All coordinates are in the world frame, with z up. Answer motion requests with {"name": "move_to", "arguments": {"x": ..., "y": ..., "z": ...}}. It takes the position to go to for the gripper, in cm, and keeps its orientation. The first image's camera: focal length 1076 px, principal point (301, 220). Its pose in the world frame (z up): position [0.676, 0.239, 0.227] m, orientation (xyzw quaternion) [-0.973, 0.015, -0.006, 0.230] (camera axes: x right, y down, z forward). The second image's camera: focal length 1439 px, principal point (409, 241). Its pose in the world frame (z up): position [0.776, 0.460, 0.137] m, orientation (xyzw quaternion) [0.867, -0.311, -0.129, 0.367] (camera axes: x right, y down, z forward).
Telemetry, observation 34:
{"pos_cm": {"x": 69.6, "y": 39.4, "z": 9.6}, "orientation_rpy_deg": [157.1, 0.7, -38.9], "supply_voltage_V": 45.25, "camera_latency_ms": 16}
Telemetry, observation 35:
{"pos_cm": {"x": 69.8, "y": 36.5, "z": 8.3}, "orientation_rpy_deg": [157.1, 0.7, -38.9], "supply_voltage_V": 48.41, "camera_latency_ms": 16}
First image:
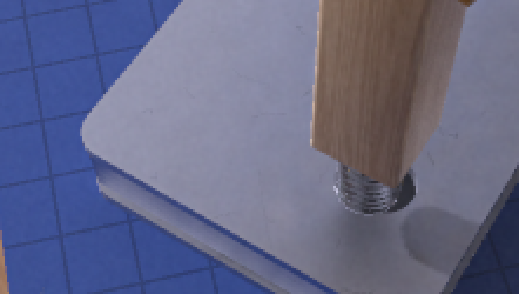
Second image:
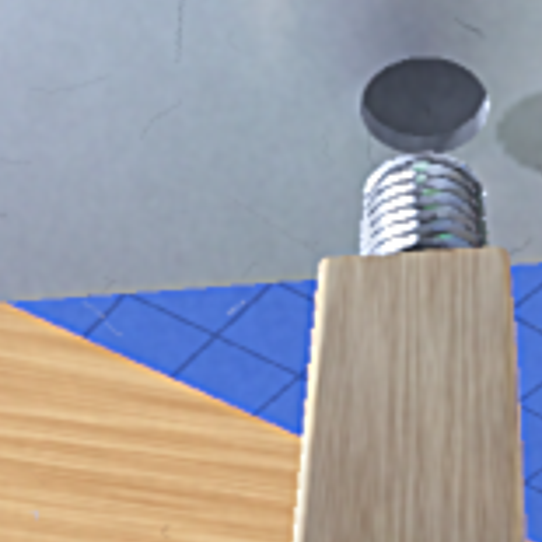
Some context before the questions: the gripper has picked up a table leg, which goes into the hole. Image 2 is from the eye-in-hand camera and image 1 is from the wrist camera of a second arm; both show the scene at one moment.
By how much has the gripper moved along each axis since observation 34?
{"x": 0.2, "y": -2.9, "z": -1.3}

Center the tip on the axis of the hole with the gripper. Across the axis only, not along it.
{"name": "move_to", "arguments": {"x": 70.3, "y": 37.1, "z": 8.3}}
